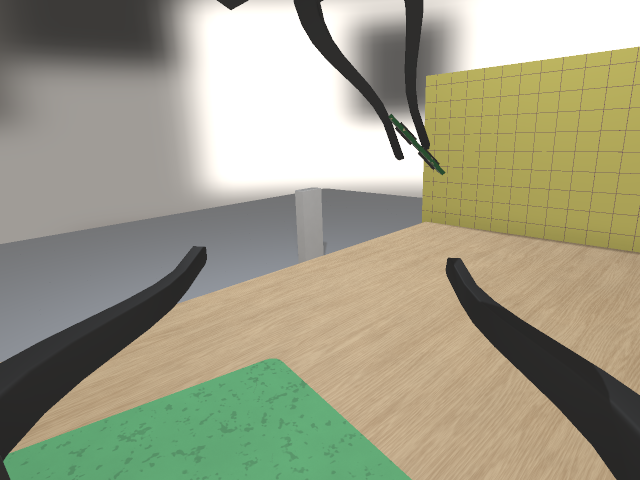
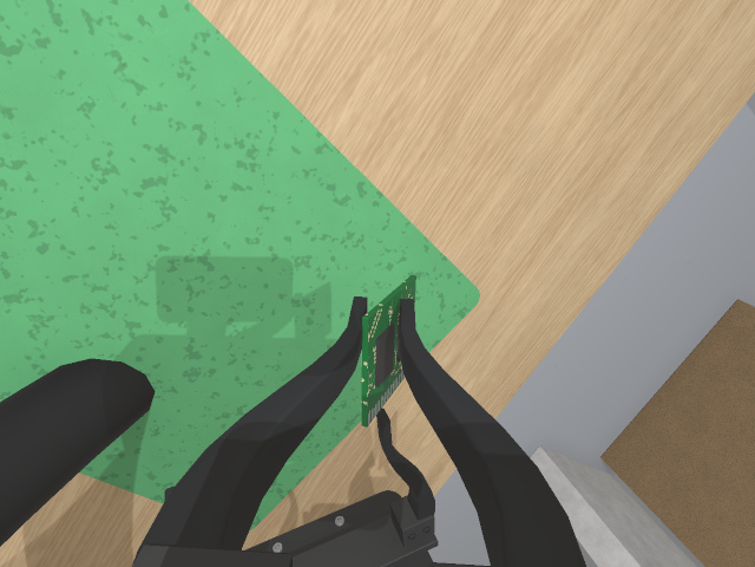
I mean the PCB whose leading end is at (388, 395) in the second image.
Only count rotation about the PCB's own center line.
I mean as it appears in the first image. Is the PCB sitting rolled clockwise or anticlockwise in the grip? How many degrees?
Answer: 22.6° anticlockwise

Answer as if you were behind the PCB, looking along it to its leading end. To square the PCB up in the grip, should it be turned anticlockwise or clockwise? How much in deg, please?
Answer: 22.6° anticlockwise

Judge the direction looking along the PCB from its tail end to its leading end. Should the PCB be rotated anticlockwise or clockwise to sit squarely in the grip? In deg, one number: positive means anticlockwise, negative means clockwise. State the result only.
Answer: 22.6
